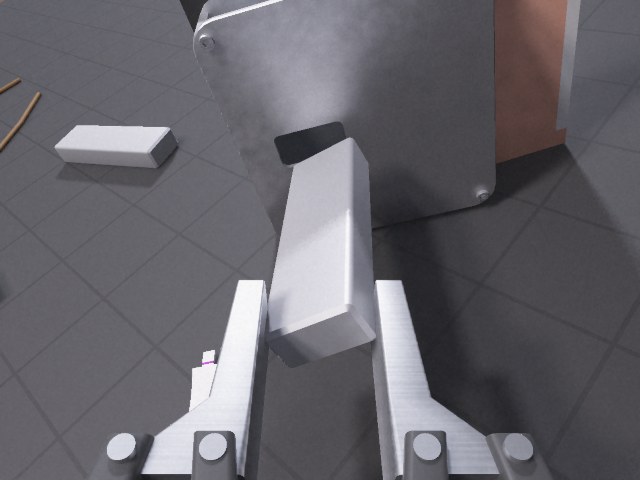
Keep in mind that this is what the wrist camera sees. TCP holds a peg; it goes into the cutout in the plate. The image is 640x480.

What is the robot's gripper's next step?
Swing the peg's tail end 6° to the right and 8° away from the viewer, pivoting on its tip. Roll it 17° clockwise, as seen from its tail end. Move the peg 6.0 mm to the left and 2.8 mm toward the viewer. Then guide it straight in.

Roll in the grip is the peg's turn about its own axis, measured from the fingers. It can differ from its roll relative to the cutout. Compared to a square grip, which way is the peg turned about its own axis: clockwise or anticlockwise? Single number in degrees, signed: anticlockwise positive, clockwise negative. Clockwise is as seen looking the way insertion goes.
+31

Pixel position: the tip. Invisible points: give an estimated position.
(330, 164)

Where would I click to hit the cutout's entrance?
(311, 145)

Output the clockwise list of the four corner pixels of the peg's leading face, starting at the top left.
(296, 166), (350, 138), (365, 163), (312, 189)

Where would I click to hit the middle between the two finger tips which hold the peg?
(319, 308)

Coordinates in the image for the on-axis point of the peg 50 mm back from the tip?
(324, 258)

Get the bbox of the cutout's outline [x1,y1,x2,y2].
[272, 119, 350, 168]

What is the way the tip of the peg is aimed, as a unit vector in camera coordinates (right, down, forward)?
[0.05, -0.62, 0.79]

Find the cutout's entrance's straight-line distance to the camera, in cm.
18.2 cm

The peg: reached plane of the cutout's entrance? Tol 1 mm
no

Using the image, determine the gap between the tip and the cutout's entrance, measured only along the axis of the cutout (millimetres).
8.6 mm

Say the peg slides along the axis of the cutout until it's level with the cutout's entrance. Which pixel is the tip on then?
(329, 150)

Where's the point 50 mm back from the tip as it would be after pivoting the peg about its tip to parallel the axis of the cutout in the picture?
(343, 274)

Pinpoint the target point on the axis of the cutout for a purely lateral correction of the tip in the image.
(312, 159)
